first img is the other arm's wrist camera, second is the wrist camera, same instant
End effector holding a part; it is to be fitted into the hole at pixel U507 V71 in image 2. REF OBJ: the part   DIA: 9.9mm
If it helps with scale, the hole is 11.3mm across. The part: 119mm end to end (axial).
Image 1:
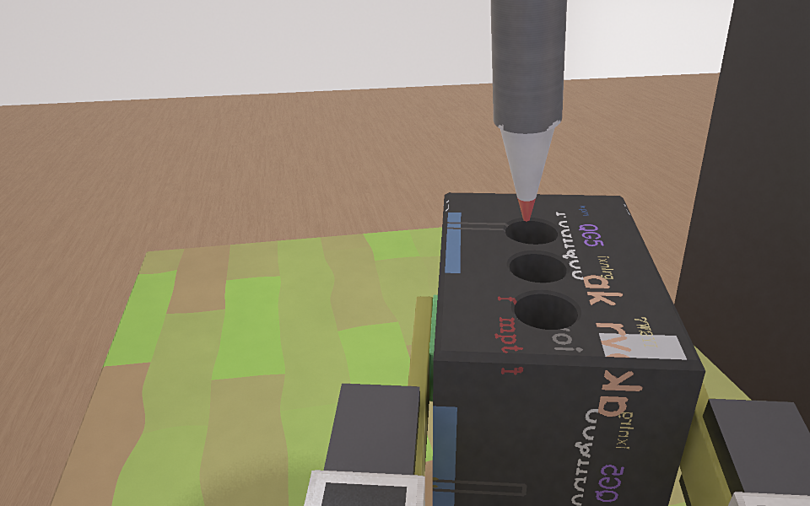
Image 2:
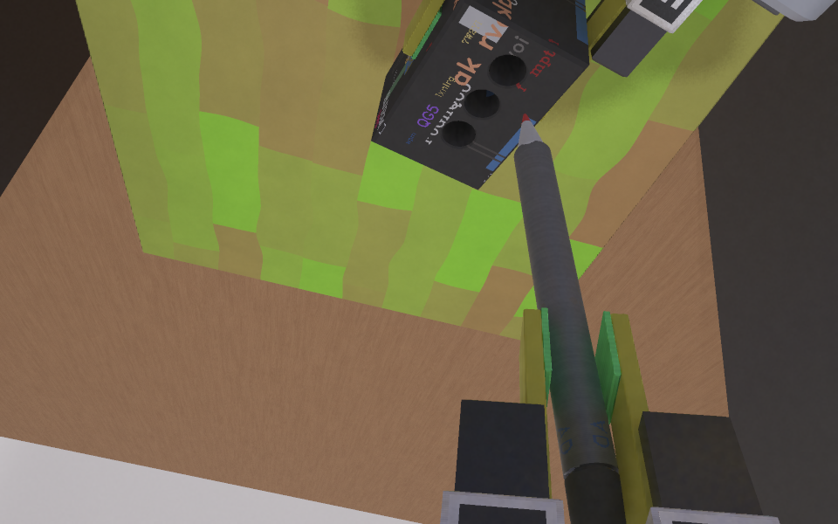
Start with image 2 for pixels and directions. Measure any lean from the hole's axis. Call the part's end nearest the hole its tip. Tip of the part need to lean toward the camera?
Yes
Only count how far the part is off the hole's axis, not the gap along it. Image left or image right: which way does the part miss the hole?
Image right
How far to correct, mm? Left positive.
5.5 mm
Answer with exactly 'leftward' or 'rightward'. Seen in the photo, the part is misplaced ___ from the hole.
rightward
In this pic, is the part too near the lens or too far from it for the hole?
Too far
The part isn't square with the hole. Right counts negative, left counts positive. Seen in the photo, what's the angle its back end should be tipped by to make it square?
7°
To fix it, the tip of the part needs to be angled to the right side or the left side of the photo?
It needs to be angled to the right side.
